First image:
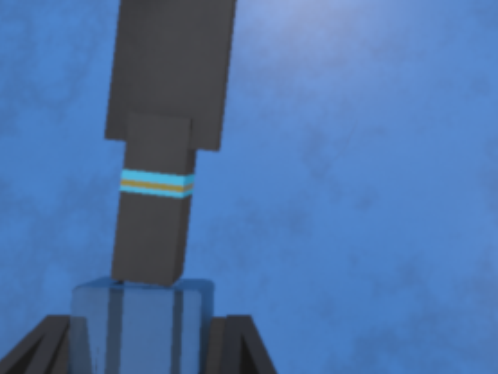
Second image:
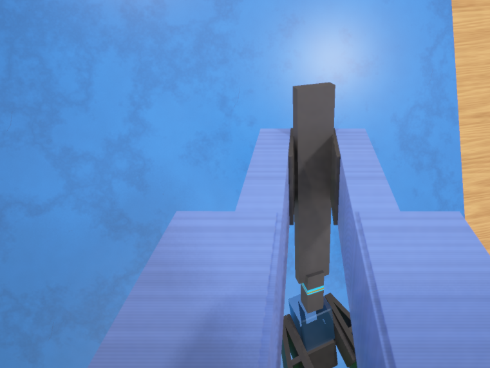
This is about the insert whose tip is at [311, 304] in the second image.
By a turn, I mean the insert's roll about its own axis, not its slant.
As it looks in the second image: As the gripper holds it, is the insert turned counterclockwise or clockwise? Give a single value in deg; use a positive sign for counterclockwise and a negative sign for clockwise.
23

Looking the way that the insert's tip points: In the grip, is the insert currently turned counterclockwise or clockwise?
counterclockwise

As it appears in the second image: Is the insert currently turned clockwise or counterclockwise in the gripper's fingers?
counterclockwise

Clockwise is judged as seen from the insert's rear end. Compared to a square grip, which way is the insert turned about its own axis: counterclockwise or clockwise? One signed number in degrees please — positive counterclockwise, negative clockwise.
23
